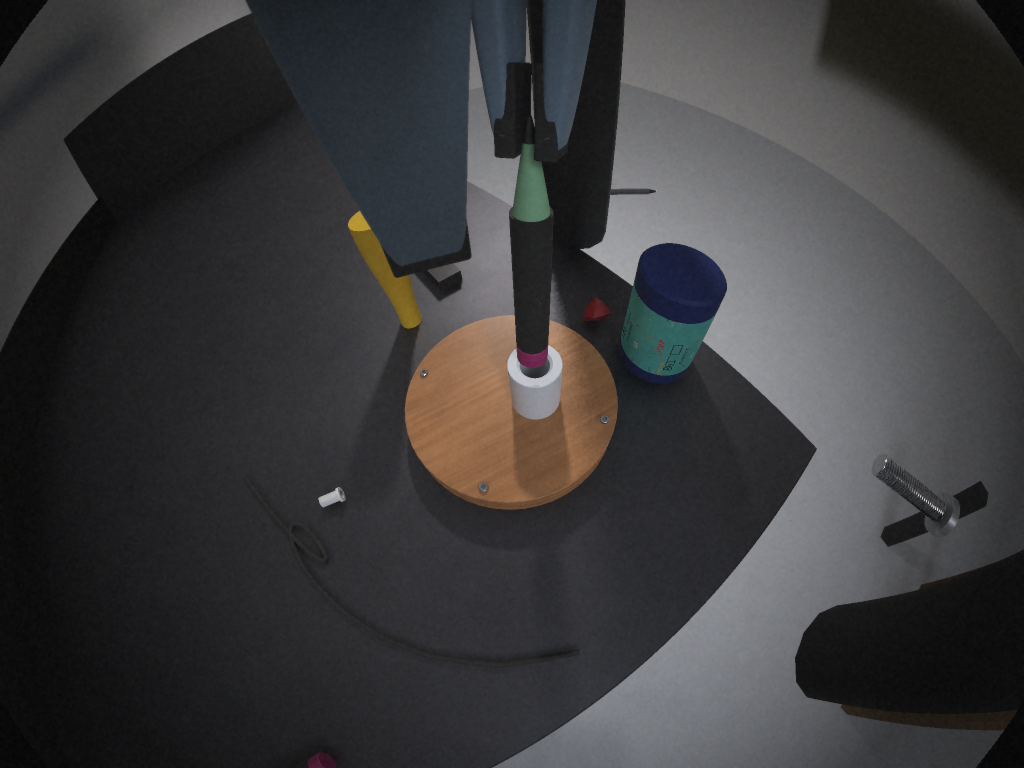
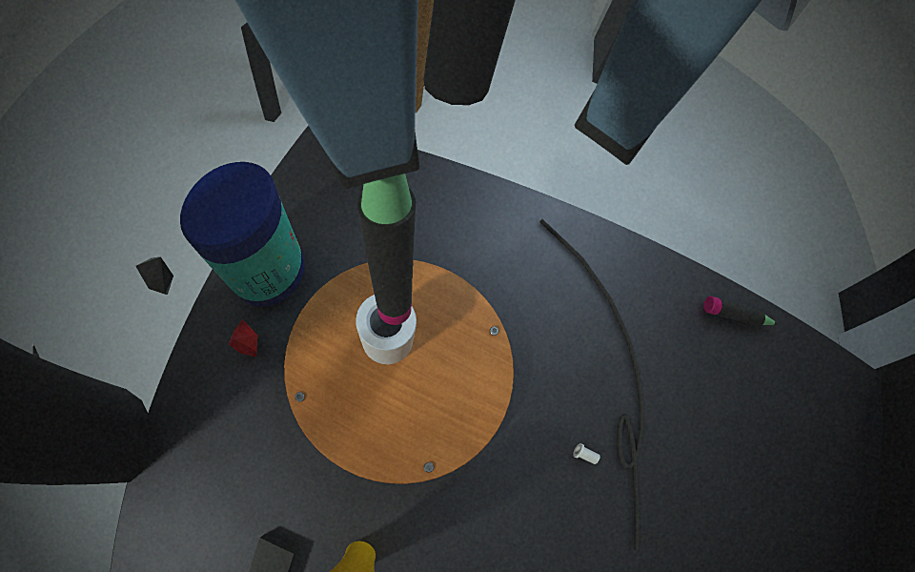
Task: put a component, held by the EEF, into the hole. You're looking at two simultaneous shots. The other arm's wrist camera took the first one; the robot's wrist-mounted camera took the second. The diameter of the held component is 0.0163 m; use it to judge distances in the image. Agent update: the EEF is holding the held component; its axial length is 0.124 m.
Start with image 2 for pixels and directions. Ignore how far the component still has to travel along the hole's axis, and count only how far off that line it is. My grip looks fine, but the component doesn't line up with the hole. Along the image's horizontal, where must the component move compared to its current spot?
To the left of it.
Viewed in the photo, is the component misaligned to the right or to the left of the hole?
Right
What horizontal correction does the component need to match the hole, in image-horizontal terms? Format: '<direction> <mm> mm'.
left 4 mm
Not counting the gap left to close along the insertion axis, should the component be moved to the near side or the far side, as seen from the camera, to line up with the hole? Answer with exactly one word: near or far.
near
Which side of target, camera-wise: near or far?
Far.
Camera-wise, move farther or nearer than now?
Nearer
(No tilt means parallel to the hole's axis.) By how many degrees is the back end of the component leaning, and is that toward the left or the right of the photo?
2°, toward the left.
